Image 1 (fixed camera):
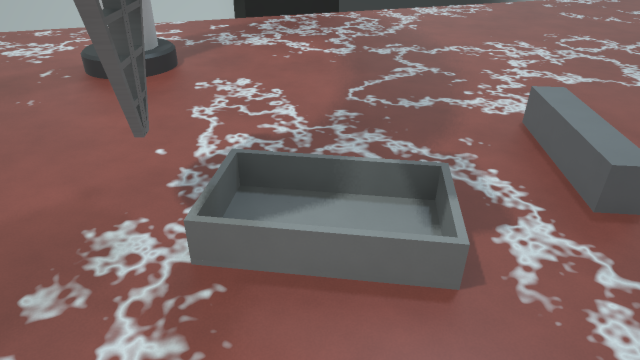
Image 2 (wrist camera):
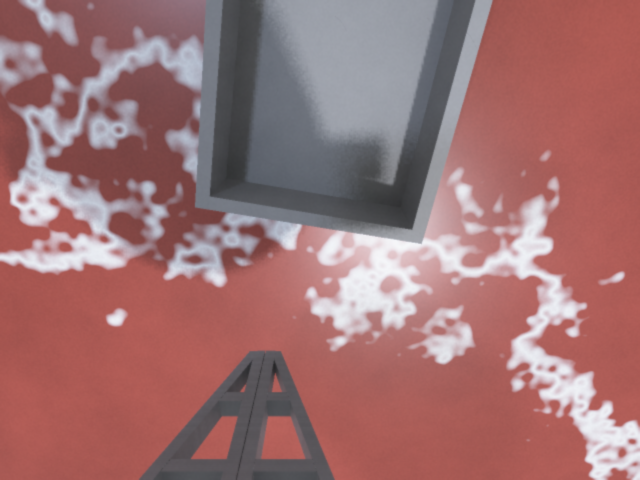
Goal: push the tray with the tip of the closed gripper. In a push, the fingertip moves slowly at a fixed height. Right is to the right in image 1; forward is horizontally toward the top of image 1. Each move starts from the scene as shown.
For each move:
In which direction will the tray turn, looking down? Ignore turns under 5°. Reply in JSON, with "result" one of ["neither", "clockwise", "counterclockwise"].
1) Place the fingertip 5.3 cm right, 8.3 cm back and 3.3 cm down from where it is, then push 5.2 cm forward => {"result": "clockwise"}
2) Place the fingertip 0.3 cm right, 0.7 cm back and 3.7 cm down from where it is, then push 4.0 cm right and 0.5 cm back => {"result": "neither"}
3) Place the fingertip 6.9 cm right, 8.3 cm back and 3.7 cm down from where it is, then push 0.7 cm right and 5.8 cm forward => {"result": "clockwise"}
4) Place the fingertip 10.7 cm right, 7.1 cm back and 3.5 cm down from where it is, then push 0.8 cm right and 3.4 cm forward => {"result": "counterclockwise"}
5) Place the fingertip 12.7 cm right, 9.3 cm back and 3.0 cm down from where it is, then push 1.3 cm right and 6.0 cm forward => {"result": "counterclockwise"}
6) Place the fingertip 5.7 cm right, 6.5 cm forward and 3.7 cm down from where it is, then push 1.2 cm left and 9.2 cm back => {"result": "counterclockwise"}
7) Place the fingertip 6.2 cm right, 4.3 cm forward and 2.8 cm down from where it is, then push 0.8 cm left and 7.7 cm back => {"result": "counterclockwise"}
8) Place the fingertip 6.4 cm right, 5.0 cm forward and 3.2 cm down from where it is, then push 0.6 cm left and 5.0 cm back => {"result": "counterclockwise"}
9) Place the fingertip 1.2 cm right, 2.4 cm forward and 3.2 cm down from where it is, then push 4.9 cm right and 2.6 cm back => {"result": "neither"}
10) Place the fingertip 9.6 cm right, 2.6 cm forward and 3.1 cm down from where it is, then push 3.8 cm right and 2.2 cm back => {"result": "clockwise"}
